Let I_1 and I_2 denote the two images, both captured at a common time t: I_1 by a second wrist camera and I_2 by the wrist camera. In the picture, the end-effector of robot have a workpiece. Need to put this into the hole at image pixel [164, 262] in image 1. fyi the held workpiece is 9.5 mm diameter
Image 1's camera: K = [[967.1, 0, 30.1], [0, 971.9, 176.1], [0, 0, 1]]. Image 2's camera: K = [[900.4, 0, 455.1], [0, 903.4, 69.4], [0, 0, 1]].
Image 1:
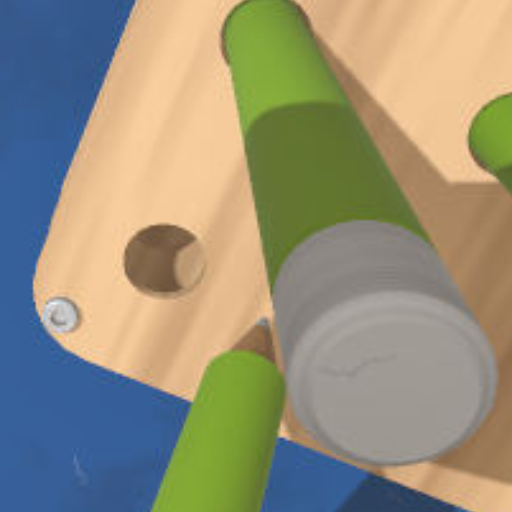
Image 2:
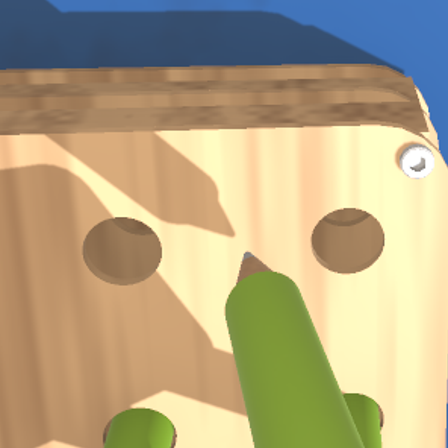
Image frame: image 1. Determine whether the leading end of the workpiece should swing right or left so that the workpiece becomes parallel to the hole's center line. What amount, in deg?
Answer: 12.3° left
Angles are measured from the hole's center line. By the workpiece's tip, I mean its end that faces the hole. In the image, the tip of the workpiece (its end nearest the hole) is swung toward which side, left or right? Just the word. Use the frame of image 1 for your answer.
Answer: right
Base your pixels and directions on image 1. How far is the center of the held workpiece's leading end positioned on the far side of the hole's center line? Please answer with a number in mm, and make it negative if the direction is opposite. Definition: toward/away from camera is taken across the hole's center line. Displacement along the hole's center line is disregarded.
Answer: +7.0
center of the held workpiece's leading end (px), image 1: (264,320)
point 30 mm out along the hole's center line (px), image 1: (158,386)
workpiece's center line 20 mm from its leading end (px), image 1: (238,405)
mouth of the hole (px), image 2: (348,241)
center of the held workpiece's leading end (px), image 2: (247,254)
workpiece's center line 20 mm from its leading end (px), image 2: (268,321)
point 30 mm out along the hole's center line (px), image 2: (356,366)
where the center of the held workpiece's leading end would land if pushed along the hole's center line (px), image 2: (249,241)
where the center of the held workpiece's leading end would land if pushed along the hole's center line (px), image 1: (262,305)
